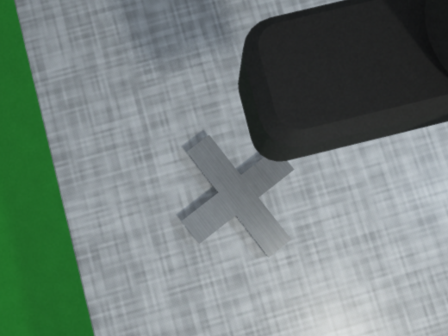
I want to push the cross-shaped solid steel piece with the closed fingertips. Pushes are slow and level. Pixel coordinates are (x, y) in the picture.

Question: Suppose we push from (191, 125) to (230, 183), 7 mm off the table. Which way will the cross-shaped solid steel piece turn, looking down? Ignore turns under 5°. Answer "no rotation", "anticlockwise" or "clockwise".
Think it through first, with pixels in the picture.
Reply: In the picture, it goes mostly down.
The center of mass is at (238, 195).
The push's line passes through the center of mass.
Pushing down, through the center of mass, slides it with almost no turn.
Answer: no rotation
